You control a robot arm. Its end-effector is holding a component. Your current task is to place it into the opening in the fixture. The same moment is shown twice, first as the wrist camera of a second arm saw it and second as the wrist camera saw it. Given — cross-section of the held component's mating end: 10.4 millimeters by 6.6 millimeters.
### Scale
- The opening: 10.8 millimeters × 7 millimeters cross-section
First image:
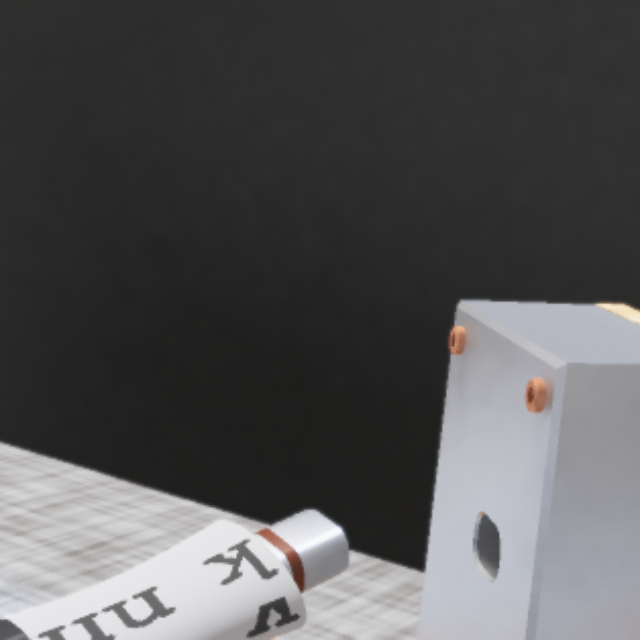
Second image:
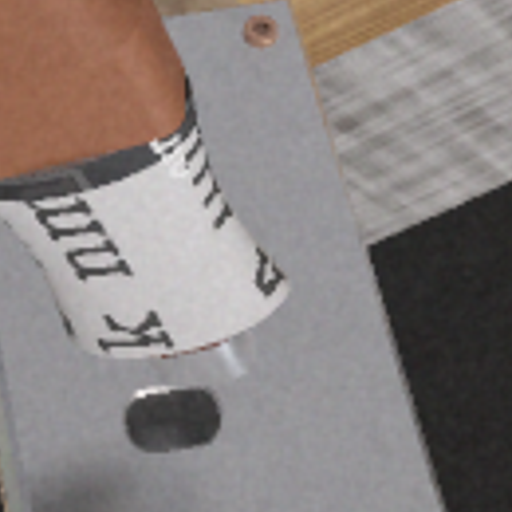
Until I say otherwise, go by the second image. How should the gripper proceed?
Swing the component's rear end 26° right and 2° toward the camera, pivoting on its tip. Roll it 10° counterclockwise, as seen from its rear end. Shift the component 1.7 mm left and 1.5 mm away from the camera. Then slide it straight in.
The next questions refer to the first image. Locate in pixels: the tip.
(327, 539)
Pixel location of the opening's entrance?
(486, 546)
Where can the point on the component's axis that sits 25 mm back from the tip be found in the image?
(136, 629)
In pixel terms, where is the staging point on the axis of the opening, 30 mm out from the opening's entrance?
(261, 561)
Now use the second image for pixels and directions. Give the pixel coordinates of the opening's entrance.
(173, 417)
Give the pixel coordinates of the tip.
(206, 358)
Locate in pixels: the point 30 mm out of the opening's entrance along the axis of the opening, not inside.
(203, 308)
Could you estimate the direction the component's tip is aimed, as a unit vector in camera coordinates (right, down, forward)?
[0.42, 0.52, 0.74]
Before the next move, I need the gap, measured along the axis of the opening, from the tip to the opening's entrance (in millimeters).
21.8 mm
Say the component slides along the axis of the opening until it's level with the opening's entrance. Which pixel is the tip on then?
(184, 433)
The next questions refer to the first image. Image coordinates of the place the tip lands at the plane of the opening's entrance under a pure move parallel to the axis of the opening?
(486, 529)
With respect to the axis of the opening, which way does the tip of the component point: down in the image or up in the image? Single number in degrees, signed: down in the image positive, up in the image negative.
-20
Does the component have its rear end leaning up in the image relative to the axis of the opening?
no
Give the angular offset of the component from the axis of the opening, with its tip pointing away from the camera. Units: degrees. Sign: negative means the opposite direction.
16
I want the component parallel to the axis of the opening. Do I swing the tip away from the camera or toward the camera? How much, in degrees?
toward, 16°
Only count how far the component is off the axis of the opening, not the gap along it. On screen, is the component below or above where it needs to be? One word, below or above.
above
